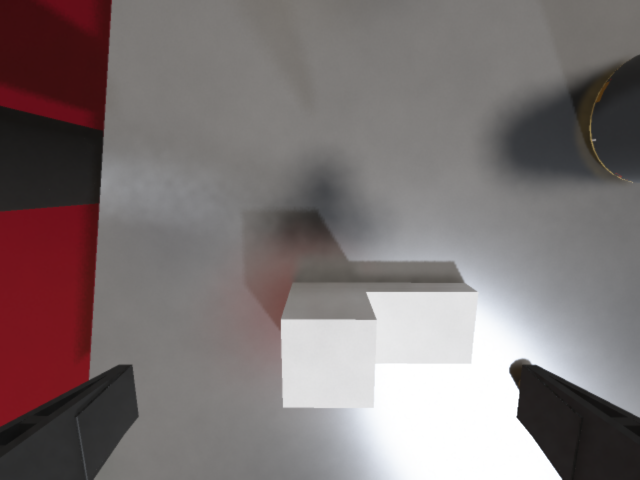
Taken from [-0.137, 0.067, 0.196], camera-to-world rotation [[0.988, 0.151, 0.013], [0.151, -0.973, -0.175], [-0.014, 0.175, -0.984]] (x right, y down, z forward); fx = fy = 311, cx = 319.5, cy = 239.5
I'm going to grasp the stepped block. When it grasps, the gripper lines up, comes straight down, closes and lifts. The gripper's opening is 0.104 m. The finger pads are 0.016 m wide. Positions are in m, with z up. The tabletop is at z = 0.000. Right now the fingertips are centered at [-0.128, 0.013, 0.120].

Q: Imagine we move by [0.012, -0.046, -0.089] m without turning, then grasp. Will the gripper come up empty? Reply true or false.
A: false

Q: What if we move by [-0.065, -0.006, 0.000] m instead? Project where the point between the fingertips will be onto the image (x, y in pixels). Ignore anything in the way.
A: [85, 376]

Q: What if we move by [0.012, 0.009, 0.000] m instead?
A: [376, 366]

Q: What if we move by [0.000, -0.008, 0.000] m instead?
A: [321, 415]

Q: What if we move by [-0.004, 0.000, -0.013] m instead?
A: [312, 361]
